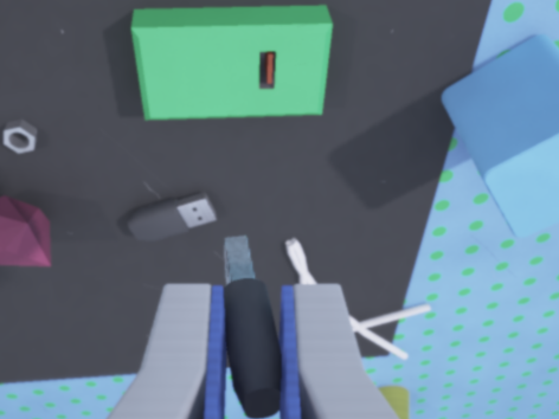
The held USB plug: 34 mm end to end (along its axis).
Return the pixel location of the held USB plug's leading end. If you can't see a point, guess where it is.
(235,256)
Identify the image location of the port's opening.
(267,70)
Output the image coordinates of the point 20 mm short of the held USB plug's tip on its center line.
(250,337)
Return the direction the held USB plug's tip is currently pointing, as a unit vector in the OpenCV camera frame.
[-0.15, -0.75, 0.64]
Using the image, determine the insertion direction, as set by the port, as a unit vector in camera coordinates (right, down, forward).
[-0.07, -0.75, 0.66]
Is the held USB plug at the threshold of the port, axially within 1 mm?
no
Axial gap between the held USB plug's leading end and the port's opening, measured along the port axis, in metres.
0.0804 m
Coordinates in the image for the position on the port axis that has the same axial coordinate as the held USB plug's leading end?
(300,269)
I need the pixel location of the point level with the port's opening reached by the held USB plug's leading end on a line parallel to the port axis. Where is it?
(221,56)
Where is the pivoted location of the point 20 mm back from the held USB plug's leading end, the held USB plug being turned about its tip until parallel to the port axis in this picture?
(241,337)
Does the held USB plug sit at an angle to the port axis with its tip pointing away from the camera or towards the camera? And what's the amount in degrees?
1 degree towards
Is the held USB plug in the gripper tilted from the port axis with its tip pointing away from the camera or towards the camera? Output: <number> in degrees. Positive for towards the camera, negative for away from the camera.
1
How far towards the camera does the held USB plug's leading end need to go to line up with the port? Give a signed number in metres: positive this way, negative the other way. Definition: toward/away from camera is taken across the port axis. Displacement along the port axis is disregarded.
-0.0065
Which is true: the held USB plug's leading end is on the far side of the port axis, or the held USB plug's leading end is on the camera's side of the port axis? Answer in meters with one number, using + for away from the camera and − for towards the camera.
-0.0065
